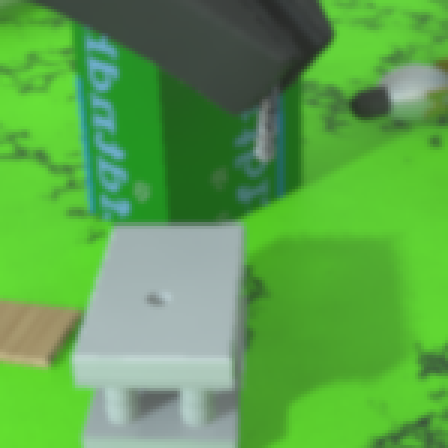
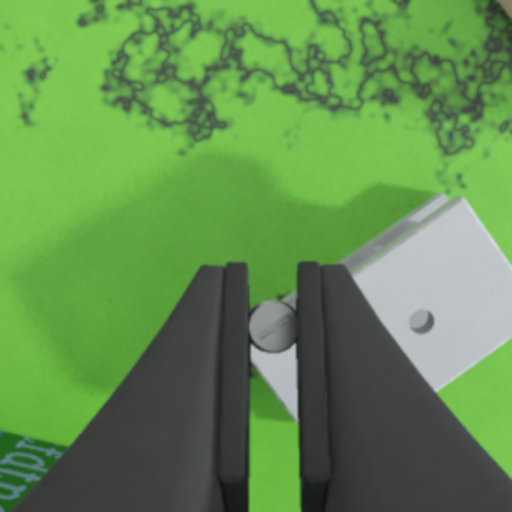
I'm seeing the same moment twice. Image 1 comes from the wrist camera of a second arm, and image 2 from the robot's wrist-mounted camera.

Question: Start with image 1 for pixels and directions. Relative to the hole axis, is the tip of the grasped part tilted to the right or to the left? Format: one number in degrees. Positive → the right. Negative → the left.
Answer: -4
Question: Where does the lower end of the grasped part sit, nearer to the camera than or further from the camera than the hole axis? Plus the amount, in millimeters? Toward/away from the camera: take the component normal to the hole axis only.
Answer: 17.9 mm further
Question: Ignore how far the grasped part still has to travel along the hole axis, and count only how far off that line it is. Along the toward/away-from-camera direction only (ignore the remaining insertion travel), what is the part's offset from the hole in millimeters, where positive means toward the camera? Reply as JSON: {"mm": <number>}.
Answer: {"mm": -17.9}
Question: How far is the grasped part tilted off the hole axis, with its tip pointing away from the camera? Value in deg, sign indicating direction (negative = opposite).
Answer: +14
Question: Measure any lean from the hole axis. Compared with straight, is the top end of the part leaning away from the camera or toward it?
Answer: Toward
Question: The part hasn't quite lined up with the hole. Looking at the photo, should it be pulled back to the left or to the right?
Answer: It should be pulled back to the left.
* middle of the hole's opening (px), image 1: (159, 298)
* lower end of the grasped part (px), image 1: (264, 155)
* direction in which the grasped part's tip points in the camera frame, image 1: [0.04, 0.77, 0.63]
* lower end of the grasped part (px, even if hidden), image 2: (248, 328)
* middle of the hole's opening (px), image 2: (421, 321)
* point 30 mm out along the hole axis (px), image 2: (466, 367)
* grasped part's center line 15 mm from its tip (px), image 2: (264, 327)
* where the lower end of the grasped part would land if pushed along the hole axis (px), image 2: (251, 310)
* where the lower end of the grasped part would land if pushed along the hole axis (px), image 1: (266, 236)
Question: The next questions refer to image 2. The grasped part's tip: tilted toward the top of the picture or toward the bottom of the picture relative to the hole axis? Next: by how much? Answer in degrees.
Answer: 11° down
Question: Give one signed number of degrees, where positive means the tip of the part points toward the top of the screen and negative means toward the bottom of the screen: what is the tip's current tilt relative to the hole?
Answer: -11
